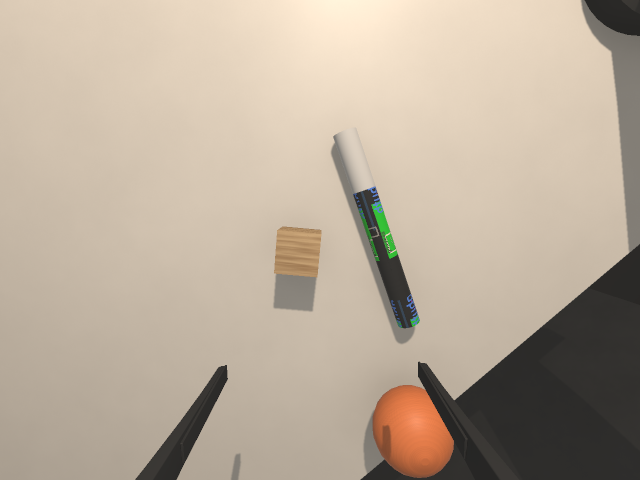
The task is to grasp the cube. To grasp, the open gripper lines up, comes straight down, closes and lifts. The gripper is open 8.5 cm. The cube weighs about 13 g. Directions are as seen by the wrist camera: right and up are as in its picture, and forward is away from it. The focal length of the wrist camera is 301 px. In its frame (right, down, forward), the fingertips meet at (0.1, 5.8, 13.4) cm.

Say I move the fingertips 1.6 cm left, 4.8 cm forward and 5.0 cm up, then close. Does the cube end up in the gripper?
No

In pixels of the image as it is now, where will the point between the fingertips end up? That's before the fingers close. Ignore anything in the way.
(295, 253)

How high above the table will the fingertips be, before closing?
3.6 cm

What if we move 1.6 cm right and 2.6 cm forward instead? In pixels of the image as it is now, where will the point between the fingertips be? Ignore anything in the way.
(351, 349)

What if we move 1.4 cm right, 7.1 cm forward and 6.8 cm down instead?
(342, 424)

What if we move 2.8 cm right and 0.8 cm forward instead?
(382, 363)

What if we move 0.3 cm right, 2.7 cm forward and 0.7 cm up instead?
(327, 336)

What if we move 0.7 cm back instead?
(322, 377)

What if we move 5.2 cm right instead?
(439, 370)

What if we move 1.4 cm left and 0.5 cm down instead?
(291, 381)

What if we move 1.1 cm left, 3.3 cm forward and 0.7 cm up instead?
(301, 332)
